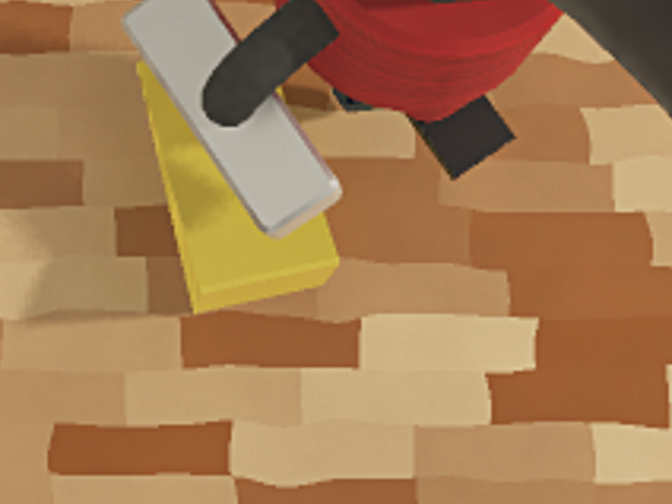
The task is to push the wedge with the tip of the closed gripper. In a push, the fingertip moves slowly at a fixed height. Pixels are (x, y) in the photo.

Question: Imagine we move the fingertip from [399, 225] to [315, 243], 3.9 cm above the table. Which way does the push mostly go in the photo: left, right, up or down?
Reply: left

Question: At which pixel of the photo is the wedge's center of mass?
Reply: [240, 201]

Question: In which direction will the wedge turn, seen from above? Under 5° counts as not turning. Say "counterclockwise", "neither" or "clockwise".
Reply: clockwise
